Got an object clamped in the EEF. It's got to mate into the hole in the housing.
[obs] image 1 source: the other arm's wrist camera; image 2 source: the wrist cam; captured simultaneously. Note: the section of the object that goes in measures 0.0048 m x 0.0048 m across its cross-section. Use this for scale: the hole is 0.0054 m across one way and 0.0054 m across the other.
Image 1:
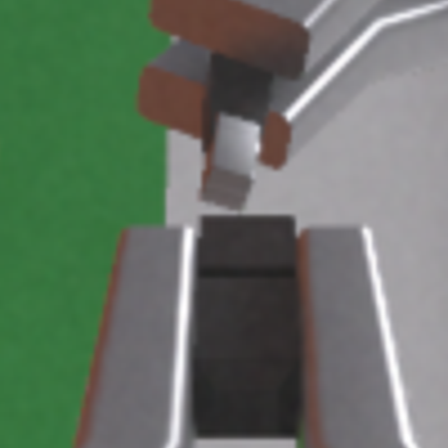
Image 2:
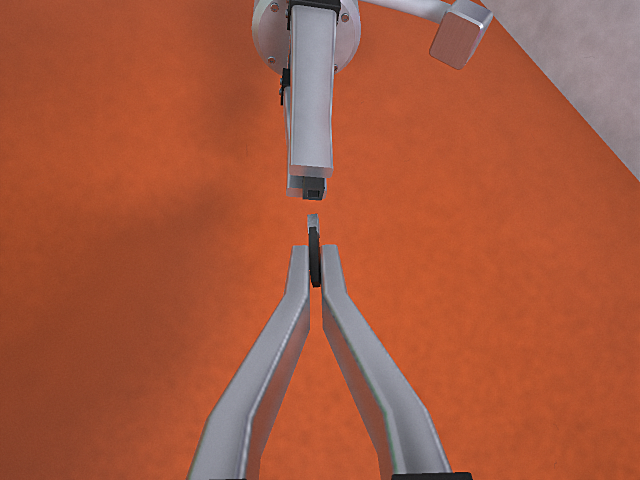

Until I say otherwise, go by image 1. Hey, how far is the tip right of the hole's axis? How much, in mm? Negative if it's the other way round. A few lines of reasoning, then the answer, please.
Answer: Tip at (226,189), hole at (246,253)
Gap along the axis ≈ 11.6 mm
Pushed straight in, it lands at (225,254)
Its miss has a component of 21.0 px left
Scale that way ≈ 10.13 px/mm
Offset = 21.0 / 10.13 = 2.1 mm
=> -2.1
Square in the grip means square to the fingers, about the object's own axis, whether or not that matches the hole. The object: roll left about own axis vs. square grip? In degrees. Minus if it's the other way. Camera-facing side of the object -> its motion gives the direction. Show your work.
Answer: Across its tip, its midline runs from (205,183) to (248,196)
Square in the fingers, that would run from (204,186) to (249,193)
So it's rolled about 9° right
=> -9
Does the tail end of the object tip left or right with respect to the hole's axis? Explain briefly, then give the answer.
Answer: Tip at (226,189)
20 mm back along its center line: (237,91)
If it were straight, that would be at (228,93)
The difference has a component of 8.7 px right
At about 8.8 px/mm, that's 8.7 / 8.8 = 1.0 mm
Its tail end leans asin(1.0 / 20) = 3° that way, so its tip points left
=> right
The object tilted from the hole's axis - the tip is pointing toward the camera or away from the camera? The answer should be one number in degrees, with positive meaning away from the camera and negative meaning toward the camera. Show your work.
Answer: Tip at (226,189)
20 mm back along its center line: (237,91)
If it were straight, that would be at (228,93)
The difference has a component of 1.4 px toward the camera
At about 7.63 px/mm, that's 1.4 / 7.63 = 0.2 mm
Its tail end leans asin(0.2 / 20) = 1° that way, so its tip points away from the camera
=> 1
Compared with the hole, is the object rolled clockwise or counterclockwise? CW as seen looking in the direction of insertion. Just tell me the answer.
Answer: counterclockwise
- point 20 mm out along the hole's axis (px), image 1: (246,146)
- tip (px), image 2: (313,216)
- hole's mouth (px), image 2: (313,194)
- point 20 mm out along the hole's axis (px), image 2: (314,230)
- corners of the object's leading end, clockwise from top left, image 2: (307,214), (317,213), (319,219), (308,220)
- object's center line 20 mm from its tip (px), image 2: (314,254)
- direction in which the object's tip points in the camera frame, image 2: [-0.04, -0.84, 0.55]
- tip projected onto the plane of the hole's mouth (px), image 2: (312,196)
